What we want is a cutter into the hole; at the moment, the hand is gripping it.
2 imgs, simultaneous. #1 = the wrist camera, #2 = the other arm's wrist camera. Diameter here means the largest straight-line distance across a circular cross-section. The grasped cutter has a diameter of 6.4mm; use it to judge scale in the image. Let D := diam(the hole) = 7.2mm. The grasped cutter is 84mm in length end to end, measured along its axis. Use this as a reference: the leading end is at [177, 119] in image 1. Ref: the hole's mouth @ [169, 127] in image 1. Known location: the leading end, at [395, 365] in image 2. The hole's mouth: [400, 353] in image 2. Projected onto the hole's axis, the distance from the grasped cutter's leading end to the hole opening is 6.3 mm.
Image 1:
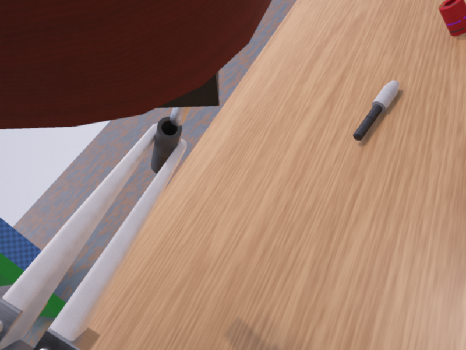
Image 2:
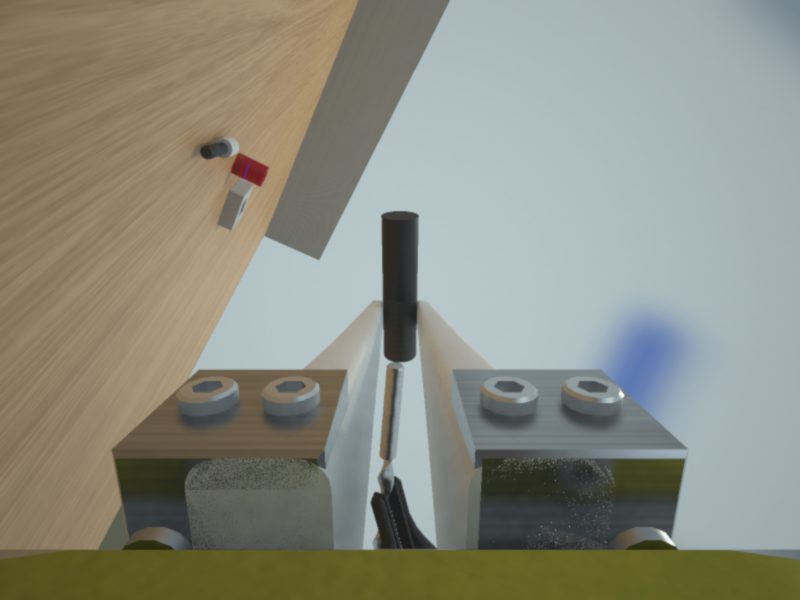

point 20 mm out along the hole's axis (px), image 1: [174, 106]

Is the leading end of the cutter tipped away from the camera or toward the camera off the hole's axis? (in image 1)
away

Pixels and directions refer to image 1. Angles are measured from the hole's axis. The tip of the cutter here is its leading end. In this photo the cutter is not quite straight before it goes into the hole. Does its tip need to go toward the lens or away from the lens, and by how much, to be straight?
Toward the lens, 8°
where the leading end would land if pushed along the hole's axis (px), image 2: [395, 349]

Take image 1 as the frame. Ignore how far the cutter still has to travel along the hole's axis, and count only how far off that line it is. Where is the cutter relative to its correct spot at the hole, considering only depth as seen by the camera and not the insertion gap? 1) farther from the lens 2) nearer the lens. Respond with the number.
1

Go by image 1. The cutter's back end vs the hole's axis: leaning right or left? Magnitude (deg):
right, 2°
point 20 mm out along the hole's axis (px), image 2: [400, 401]
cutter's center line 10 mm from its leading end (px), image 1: [180, 111]
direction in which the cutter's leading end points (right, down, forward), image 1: [-0.24, 0.19, 0.95]
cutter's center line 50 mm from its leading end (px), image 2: [385, 482]
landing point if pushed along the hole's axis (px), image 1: [175, 125]
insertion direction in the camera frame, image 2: [0.00, -0.91, -0.42]

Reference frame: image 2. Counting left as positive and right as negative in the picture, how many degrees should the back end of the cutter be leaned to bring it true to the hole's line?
-5°
